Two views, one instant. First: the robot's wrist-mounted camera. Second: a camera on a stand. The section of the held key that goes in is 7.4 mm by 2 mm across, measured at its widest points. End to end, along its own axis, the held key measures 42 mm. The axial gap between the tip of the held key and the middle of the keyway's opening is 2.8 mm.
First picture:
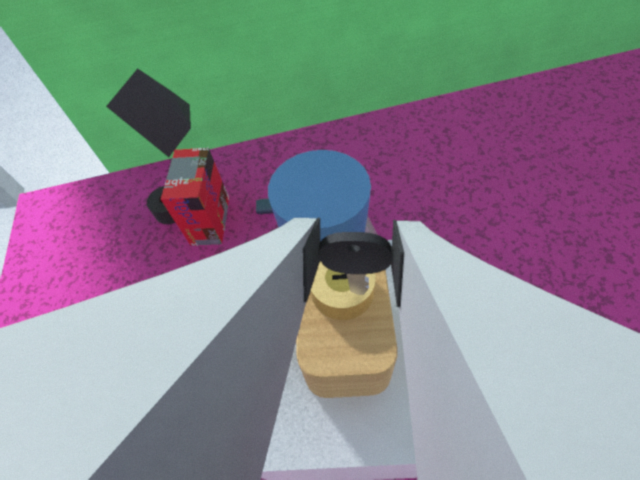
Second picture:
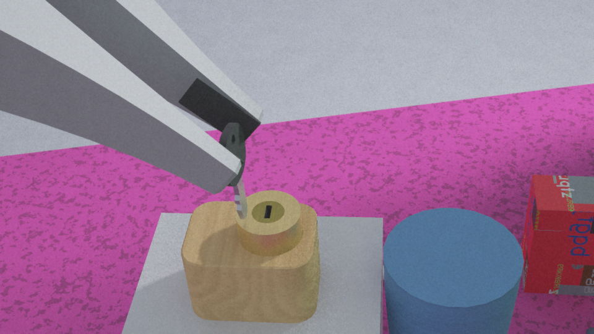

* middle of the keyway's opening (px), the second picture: [268, 211]
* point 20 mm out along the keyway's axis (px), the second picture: [263, 174]
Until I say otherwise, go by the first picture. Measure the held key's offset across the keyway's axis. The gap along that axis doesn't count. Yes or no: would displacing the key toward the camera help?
No
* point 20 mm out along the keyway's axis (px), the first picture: [340, 250]
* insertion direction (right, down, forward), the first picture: [0.07, 0.55, 0.83]
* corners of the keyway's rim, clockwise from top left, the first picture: [331, 274], [351, 273], [351, 278], [332, 280]
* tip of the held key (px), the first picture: [360, 292]
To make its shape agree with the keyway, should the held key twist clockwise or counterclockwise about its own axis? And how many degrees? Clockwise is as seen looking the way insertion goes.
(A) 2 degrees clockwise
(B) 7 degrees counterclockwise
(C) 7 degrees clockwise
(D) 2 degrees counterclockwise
B
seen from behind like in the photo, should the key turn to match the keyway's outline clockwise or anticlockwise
anticlockwise
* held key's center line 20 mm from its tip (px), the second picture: [236, 177]
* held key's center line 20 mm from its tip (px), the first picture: [357, 269]
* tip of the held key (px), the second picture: [243, 217]
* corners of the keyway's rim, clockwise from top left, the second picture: [266, 205], [272, 205], [269, 218], [263, 218]
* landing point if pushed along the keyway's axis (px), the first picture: [360, 295]
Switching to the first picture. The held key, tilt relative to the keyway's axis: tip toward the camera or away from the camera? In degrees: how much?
away, 3 degrees
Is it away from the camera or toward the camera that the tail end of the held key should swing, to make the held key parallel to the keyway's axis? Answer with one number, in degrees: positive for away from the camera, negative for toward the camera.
+3
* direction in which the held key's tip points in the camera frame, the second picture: [0.11, 0.82, 0.57]
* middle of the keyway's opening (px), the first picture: [341, 276]
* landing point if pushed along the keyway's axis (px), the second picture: [244, 222]
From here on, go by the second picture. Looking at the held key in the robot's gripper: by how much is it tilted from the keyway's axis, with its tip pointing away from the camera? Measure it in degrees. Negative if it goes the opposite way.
-5
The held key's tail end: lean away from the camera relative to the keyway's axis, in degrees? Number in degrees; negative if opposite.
+5
